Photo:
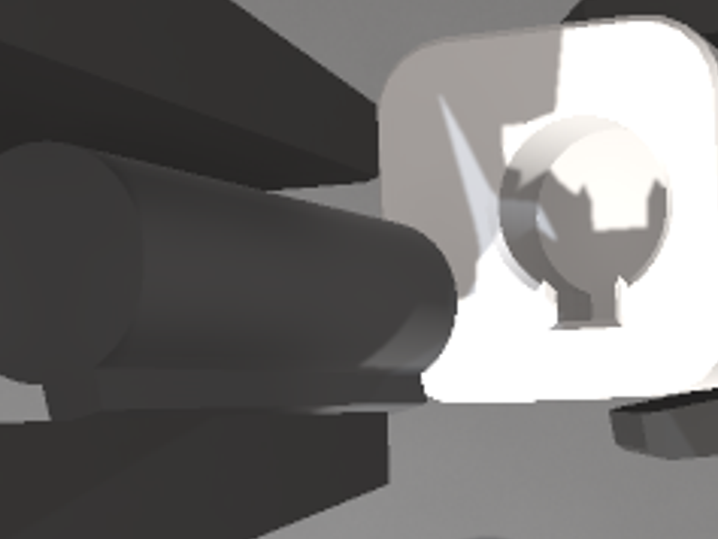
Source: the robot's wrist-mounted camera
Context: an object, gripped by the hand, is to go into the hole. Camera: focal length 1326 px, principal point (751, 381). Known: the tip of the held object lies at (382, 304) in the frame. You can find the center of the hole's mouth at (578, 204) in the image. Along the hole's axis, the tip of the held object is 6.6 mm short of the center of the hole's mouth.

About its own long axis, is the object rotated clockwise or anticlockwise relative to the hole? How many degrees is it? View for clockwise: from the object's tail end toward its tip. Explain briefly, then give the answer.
Across its tip, its midline runs from (358, 212) to (405, 396)
Matched to the hole, that would run from (379, 208) to (385, 400)
So it's rolled about 14° anticlockwise
=> Anticlockwise, 14°

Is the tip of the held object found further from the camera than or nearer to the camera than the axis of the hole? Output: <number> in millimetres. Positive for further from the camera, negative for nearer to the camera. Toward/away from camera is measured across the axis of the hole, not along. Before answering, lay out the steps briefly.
Tip at (382, 304), hole at (578, 204)
Gap along the axis ≈ 6.6 mm
Pushed straight in, it lands at (432, 306)
Its miss has a component of 132.0 px further from the camera
Scale that way ≈ 13.63 px/mm
Offset = 132.0 / 13.63 = 9.7 mm
=> 9.7
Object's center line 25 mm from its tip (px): (96, 270)
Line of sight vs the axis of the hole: 23°
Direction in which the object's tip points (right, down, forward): [0.25, 0.01, 0.97]
